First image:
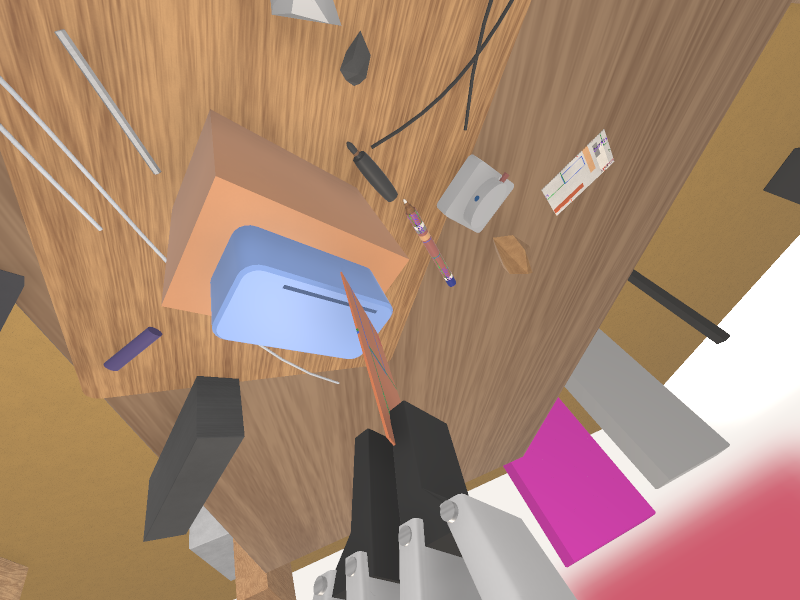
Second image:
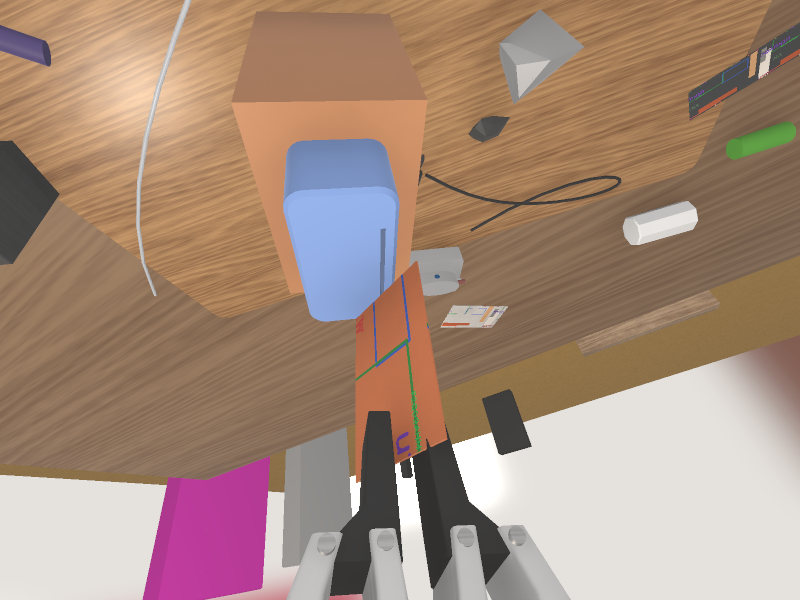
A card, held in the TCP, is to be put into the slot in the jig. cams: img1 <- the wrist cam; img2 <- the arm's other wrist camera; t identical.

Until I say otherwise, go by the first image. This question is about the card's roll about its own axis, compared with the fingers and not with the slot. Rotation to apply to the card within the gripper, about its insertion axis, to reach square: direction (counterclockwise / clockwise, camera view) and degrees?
counterclockwise, 28°
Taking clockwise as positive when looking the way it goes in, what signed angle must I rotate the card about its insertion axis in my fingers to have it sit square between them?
-28°
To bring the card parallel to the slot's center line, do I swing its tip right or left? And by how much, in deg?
6 degrees left
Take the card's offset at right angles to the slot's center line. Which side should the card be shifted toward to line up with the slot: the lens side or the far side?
the lens side
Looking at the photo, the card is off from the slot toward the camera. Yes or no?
No
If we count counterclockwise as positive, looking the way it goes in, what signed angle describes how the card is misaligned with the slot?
-35°
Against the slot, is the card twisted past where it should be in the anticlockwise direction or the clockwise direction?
clockwise
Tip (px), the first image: (360, 306)
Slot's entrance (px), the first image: (334, 300)
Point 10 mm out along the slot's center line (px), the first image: (339, 313)
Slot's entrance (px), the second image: (382, 271)
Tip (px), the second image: (384, 292)
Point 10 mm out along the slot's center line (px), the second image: (384, 287)
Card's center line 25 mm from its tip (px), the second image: (386, 330)
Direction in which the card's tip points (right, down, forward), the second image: [-0.08, -0.75, 0.65]
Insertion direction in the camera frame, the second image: [-0.16, -0.79, 0.59]
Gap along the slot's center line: 0.4 mm
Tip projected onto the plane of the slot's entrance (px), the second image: (384, 291)
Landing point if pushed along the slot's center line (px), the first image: (360, 305)
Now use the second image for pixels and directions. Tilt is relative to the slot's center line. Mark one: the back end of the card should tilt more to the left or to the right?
right
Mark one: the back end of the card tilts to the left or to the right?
left
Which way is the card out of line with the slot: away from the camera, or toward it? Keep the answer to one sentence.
It is out of line away from the camera.
